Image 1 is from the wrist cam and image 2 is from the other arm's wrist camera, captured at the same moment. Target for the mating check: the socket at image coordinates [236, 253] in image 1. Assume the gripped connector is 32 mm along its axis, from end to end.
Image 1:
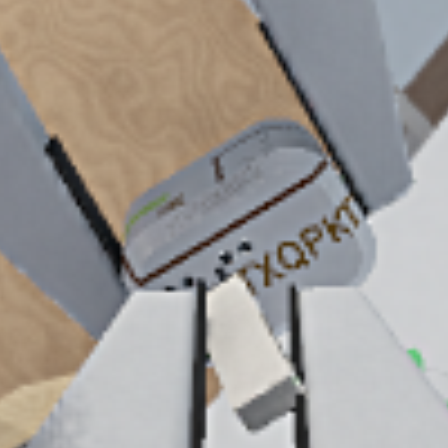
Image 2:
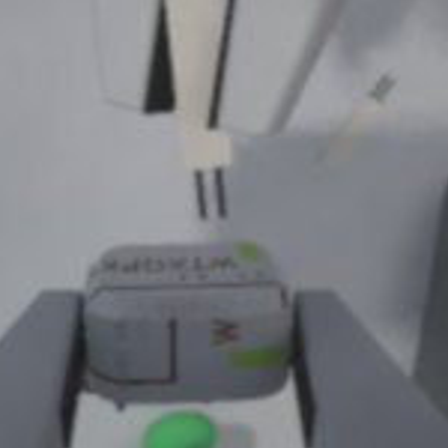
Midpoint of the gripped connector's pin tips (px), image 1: (210, 276)
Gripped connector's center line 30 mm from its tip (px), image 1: (267, 395)
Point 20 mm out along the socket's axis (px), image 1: (253, 321)
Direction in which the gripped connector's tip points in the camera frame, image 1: [-0.19, -0.13, 0.97]
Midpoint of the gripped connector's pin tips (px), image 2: (213, 217)
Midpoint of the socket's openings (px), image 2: (192, 276)
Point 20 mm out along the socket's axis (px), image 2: (191, 138)
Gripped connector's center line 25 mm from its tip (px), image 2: (193, 27)
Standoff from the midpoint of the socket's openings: 10.0 mm
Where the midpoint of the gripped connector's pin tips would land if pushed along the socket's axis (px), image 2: (212, 285)
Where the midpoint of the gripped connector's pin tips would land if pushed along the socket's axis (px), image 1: (204, 245)

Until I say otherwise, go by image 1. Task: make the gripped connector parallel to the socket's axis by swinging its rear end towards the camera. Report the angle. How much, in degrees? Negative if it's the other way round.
0

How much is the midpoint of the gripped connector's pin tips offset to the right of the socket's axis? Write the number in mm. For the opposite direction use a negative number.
-3.5

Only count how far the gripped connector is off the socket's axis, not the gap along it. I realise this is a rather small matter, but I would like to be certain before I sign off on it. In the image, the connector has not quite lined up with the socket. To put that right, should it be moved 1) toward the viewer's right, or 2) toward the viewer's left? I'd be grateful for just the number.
1

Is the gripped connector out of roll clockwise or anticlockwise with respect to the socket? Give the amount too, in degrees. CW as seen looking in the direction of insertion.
Unclear from this view: probably between 24° clockwise and 14° anticlockwise. A closer look or another angle would help.

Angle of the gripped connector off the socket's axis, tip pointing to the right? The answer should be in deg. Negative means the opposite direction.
-6

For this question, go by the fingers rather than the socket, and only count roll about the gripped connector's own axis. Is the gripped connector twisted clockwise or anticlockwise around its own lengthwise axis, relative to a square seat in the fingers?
Anticlockwise

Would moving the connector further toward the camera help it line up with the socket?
No

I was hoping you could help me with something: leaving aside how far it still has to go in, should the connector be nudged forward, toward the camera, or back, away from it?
back
